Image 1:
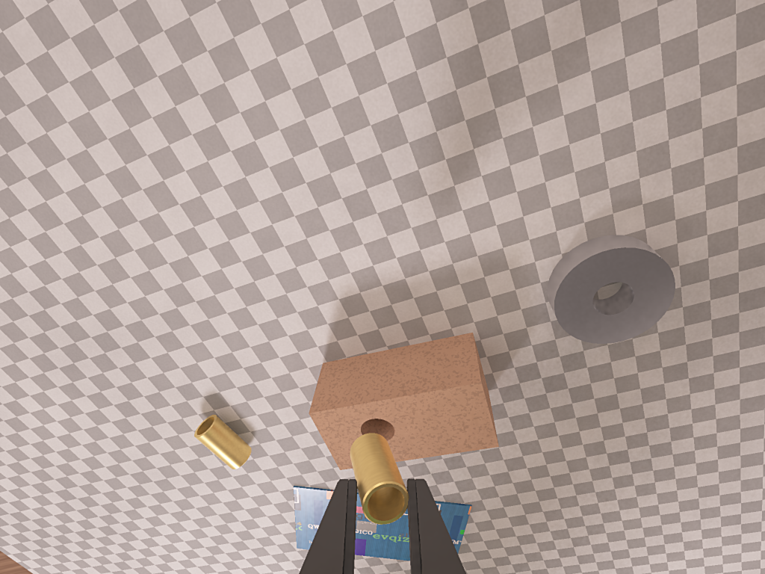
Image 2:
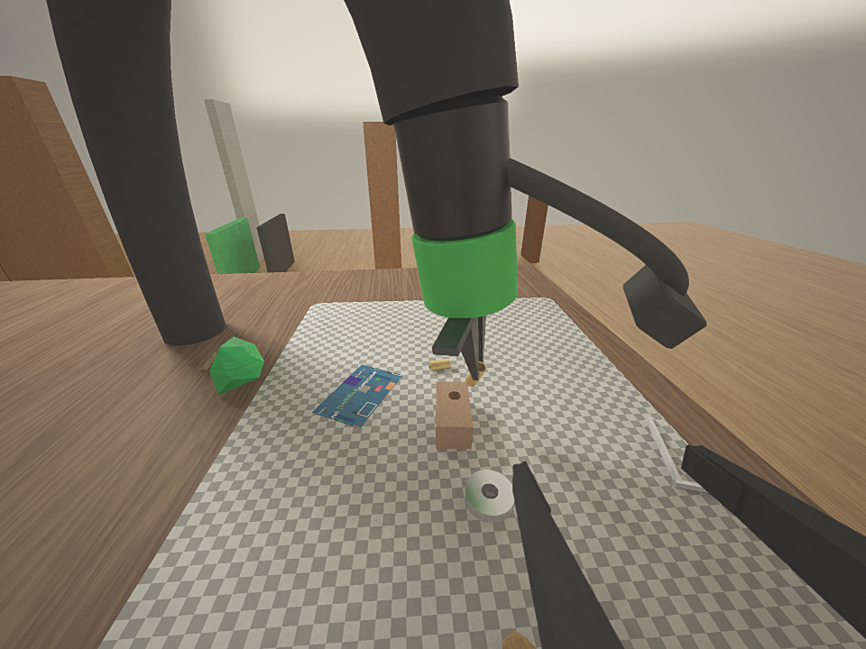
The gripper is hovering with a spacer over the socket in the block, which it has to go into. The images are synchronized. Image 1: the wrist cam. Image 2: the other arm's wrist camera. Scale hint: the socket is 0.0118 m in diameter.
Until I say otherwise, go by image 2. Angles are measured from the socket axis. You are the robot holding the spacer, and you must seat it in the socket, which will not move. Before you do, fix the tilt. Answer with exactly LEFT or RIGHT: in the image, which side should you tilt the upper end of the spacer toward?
LEFT

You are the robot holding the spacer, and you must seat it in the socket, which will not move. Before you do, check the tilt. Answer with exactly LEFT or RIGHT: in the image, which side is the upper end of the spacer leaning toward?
RIGHT

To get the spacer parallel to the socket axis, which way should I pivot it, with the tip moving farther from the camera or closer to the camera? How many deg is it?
Closer, 20 deg

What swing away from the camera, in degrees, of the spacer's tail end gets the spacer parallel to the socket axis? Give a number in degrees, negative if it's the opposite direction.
20

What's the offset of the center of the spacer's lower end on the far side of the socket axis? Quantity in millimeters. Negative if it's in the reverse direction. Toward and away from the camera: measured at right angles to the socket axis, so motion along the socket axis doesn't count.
-2

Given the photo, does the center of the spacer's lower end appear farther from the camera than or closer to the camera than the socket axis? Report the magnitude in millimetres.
Closer, 2 mm

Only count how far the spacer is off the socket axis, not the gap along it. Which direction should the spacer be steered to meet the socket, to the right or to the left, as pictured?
It should be steered to the left.

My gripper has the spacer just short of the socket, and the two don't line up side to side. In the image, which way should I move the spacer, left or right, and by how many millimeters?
Left, 14 mm
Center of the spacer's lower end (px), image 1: (369, 451)
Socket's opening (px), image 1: (377, 430)
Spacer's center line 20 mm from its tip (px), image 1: (383, 495)
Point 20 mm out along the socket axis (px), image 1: (372, 482)
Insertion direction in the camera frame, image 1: [0.07, -0.52, 0.85]
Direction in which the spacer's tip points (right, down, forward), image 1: [-0.20, -0.19, 0.96]
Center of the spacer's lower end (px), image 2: (471, 380)
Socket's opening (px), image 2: (454, 395)
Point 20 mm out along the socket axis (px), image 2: (455, 378)
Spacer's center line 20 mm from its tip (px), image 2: (479, 369)
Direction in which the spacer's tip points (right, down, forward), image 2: [-0.24, 0.63, 0.74]
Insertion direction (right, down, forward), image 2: [0.00, 0.88, 0.48]
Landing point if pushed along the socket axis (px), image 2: (469, 398)
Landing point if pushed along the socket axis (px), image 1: (375, 400)
